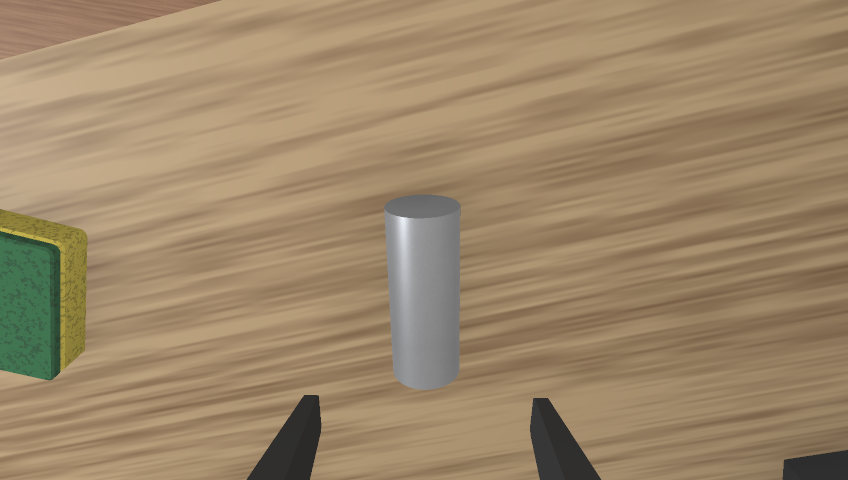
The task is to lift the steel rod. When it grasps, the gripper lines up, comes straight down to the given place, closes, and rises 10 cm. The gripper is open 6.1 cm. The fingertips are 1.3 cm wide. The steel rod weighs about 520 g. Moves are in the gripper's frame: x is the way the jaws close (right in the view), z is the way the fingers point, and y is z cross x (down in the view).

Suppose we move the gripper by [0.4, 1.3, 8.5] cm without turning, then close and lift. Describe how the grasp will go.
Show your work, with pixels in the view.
Open fingertips: [368, 304] and [502, 305]
Their height above the table: 1.6 cm
Way in: clear.
The fingers overlap it by 1.6 cm from their tips.
Width at the pads: 3.2 cm
Once gripped, the pads press on it head-on.
Weight: about 520 g
Center of mass: [424, 292], 0.6 cm horizontally from the middle of where it's gripped
The pads can hold that.
Answer: It's held firmly, and lifts cleanly.

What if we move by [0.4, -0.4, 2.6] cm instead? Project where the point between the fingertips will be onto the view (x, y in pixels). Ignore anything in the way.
[438, 348]

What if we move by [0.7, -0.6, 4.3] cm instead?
[444, 317]

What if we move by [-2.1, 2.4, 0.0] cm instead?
[357, 473]

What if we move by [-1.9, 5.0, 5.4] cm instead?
[382, 415]

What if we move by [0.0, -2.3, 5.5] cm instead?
[427, 260]

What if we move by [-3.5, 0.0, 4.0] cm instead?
[331, 333]

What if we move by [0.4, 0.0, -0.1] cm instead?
[441, 414]
